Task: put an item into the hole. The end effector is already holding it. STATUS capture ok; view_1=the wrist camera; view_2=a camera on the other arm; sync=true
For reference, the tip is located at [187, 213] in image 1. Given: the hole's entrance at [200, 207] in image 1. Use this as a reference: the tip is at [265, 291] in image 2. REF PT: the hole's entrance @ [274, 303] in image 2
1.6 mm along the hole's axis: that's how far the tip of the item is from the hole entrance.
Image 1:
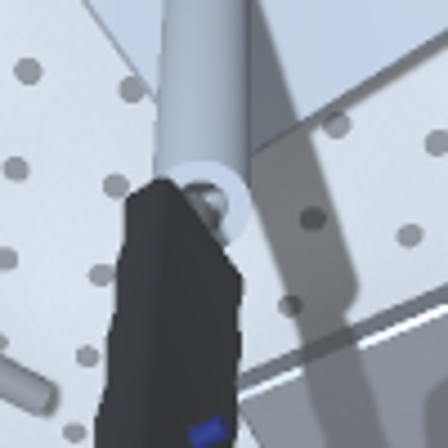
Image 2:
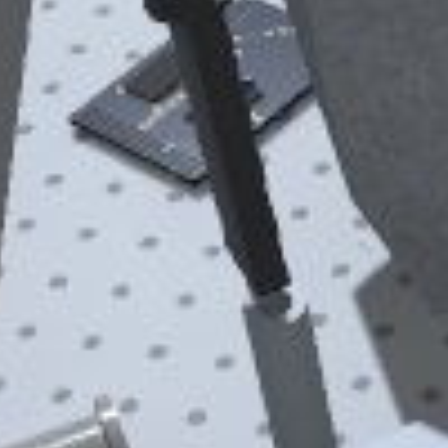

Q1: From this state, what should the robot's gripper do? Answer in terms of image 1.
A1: Shift the item 1.0 mm right. Then push it straight in.
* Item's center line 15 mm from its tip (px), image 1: [178, 323]
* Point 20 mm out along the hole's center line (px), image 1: [196, 357]
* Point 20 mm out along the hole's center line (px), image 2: [247, 179]
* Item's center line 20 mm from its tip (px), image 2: [233, 166]
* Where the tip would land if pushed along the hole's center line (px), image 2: [267, 300]
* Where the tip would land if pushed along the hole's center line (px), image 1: [188, 202]
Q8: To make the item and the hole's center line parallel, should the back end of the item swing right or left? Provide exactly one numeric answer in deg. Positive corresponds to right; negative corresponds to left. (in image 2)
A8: 1
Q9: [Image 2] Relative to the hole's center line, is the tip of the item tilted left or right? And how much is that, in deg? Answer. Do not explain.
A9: Right, 1°
